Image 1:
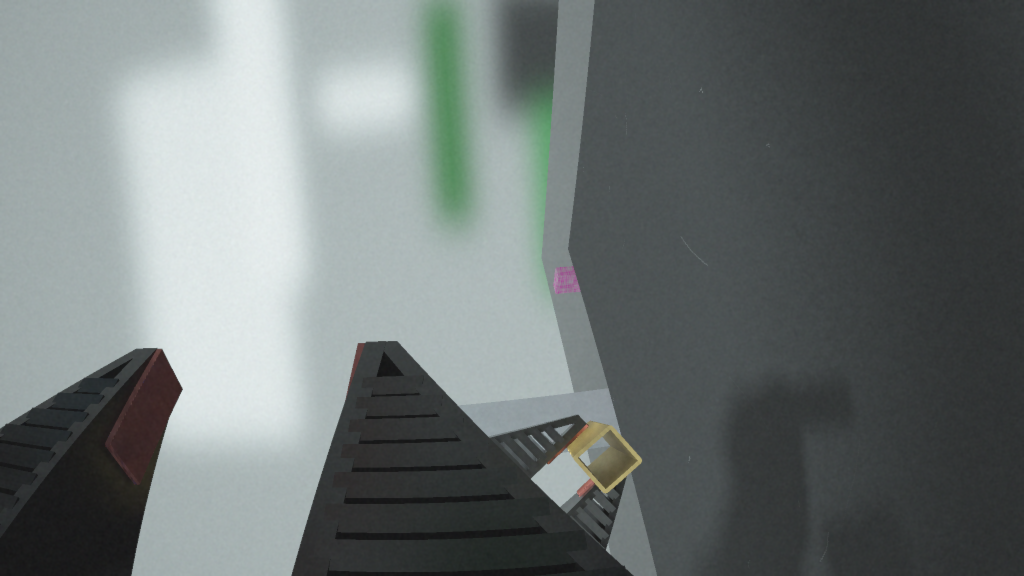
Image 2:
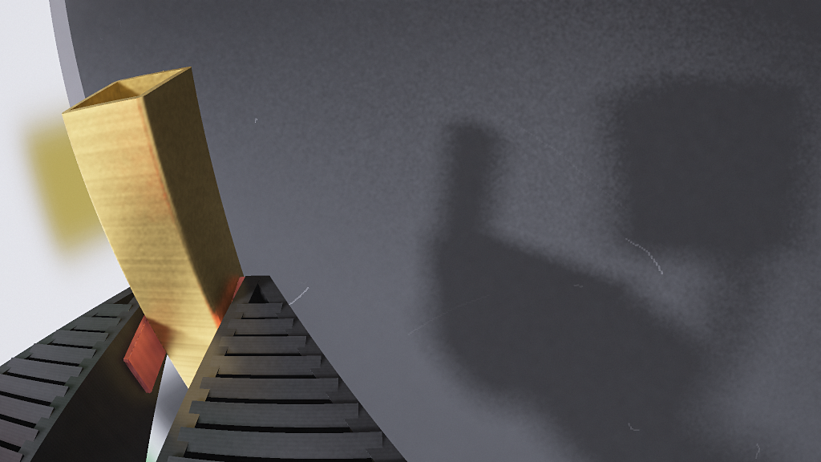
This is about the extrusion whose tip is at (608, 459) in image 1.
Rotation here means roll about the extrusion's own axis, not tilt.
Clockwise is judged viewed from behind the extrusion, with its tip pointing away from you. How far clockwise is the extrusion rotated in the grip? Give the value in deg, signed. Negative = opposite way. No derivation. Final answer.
-3.1

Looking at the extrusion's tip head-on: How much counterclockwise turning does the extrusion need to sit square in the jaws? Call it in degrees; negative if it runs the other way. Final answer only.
3.1

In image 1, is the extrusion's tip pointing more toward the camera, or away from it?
toward
